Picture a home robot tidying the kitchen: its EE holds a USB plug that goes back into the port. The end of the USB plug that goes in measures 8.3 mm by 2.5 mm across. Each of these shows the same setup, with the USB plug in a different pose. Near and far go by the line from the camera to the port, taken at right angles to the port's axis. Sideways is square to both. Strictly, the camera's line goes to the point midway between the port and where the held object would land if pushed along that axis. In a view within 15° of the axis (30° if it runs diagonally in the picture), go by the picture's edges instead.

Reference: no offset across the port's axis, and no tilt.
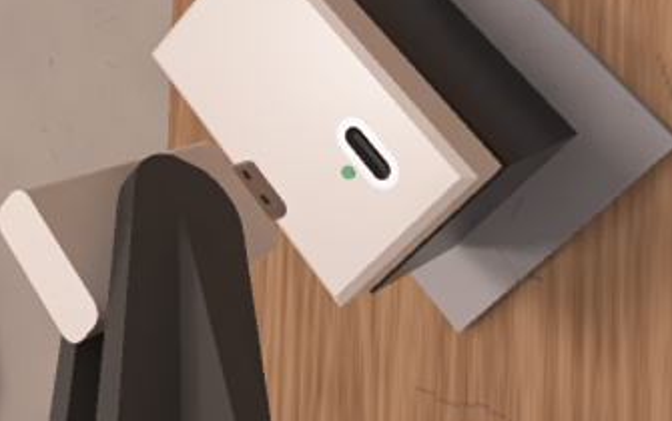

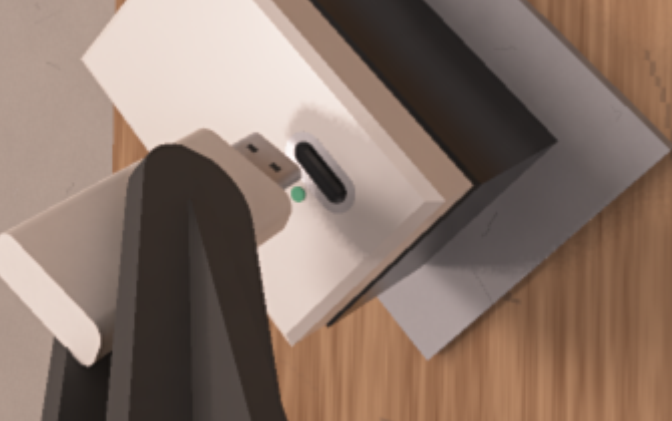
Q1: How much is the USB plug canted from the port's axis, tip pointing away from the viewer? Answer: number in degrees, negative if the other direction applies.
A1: -9.0
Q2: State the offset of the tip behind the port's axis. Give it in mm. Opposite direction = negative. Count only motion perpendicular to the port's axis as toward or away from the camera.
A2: +1.4
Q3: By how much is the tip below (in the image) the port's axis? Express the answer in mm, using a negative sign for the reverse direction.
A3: -3.7
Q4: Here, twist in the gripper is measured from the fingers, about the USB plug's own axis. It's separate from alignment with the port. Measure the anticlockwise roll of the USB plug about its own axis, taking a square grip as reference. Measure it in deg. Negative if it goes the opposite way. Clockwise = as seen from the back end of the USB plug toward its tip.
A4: +13.3
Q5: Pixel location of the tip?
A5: x=276, y=155

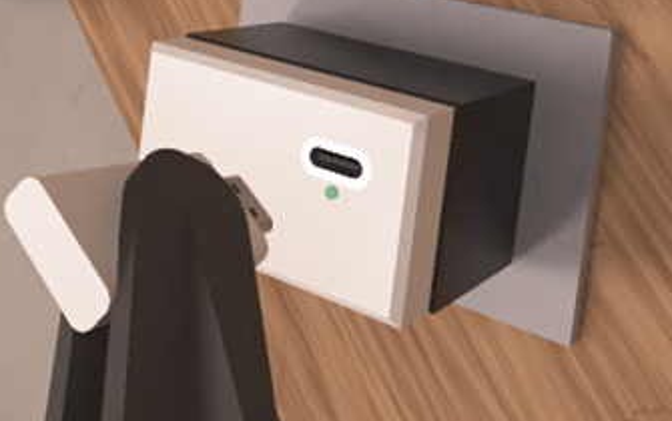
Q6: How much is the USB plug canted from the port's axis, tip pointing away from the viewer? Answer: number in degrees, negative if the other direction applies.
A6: +6.6
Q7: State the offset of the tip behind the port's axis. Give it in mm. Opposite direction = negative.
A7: -2.1
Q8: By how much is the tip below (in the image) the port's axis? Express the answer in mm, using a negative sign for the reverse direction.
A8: +1.4
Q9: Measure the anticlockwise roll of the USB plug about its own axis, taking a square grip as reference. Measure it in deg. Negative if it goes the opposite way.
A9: 0.0
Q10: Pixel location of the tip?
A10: x=250, y=203

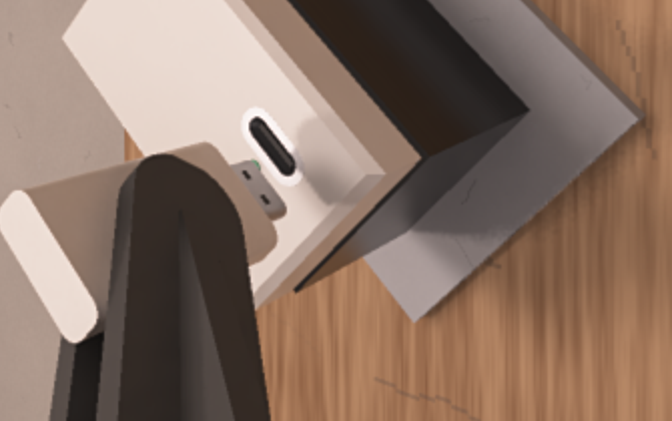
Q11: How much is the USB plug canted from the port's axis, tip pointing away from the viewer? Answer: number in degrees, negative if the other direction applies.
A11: +5.1
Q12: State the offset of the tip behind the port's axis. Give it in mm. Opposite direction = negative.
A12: -1.4
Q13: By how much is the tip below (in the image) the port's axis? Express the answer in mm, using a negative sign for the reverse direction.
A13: +4.5
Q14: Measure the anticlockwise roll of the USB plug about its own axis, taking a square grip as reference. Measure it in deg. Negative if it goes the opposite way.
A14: 0.0
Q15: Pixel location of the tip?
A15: x=264, y=188
